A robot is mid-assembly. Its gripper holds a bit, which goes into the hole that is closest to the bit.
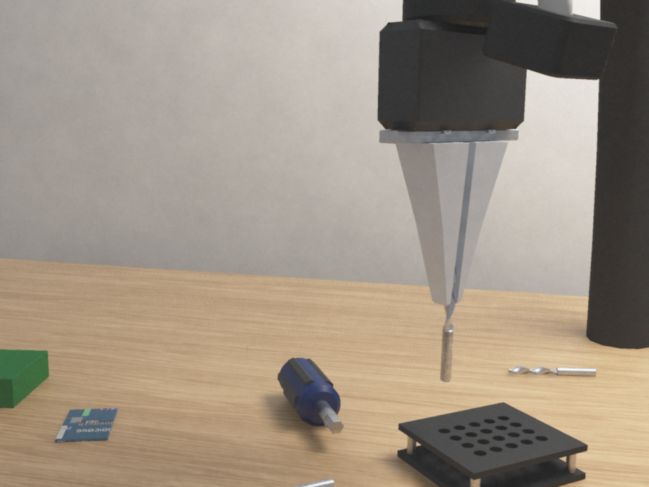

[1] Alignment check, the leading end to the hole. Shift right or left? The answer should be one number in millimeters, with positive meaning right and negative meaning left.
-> +0.3

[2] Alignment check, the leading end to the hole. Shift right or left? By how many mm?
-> Right, 0.3 mm

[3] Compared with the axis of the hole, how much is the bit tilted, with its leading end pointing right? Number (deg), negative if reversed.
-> 0
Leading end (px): (445, 380)
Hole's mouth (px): (444, 430)
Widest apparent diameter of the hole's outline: 12 px
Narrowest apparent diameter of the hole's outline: 5 px
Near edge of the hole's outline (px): (444, 433)
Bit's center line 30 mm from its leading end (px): (448, 325)
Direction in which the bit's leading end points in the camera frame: [-0.02, 0.98, 0.18]
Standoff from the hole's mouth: 28.9 mm
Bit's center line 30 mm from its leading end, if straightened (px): (447, 325)
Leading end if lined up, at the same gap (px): (446, 379)
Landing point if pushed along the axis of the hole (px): (443, 432)
